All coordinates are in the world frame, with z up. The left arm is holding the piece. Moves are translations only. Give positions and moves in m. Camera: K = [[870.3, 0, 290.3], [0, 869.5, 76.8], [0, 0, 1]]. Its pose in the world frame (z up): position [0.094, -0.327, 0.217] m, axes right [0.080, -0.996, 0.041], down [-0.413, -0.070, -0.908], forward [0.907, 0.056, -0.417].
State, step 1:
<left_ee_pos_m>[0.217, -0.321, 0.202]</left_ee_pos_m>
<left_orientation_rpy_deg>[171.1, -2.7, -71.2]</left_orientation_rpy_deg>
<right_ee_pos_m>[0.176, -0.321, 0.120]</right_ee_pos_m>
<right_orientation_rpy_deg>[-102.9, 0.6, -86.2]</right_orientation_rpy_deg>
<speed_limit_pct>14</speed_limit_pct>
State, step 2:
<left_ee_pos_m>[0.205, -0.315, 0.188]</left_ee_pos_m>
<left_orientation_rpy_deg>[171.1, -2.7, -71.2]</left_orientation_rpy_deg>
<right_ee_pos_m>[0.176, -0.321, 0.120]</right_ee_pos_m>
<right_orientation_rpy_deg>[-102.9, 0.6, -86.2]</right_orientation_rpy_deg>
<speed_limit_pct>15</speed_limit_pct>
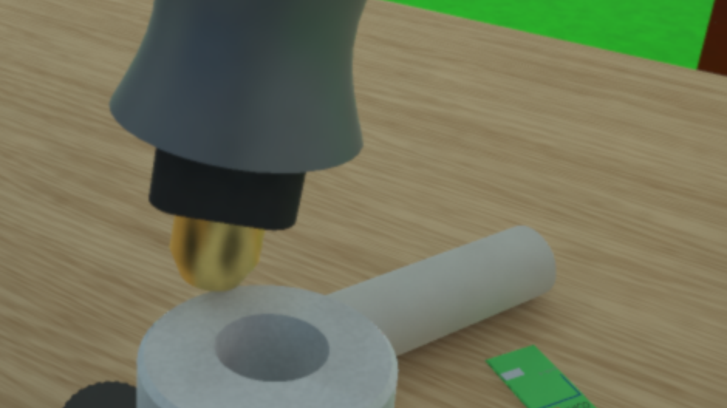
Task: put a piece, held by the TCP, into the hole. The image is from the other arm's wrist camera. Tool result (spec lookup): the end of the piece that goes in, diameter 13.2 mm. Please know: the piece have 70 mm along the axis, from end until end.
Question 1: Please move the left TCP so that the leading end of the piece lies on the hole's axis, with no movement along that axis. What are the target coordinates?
[0.191, -0.325, 0.190]
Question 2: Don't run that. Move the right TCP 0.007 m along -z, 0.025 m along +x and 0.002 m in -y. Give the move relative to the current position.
[0.025, -0.002, -0.007]
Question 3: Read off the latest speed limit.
15%
